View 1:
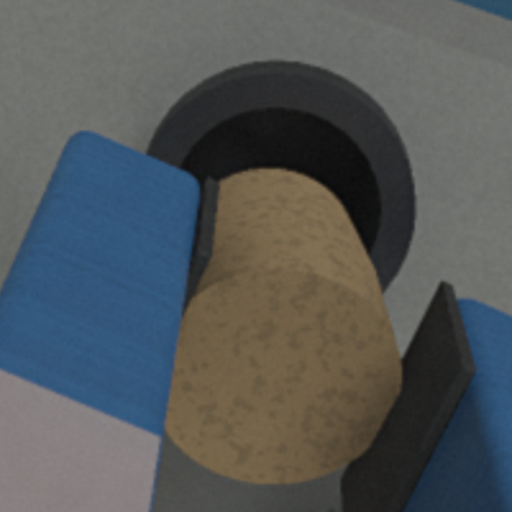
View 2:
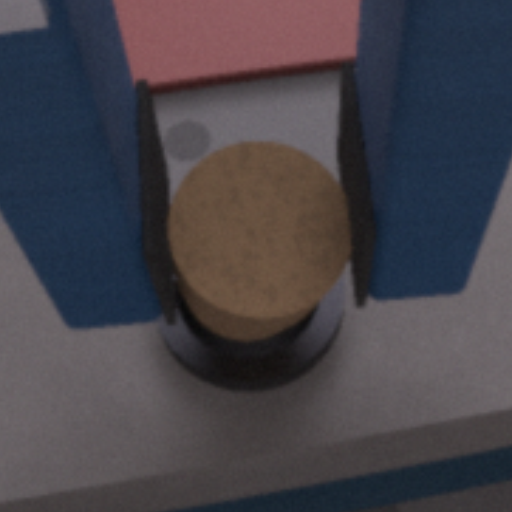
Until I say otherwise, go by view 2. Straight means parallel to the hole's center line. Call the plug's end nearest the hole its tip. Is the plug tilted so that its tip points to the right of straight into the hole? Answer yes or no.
no

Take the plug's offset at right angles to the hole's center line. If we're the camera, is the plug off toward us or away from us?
toward us

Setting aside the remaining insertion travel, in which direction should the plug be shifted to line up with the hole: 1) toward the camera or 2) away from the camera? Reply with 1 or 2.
2

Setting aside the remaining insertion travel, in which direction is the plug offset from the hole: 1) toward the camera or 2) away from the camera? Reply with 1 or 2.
1

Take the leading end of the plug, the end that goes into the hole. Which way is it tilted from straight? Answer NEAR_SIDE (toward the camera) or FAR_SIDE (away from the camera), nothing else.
FAR_SIDE
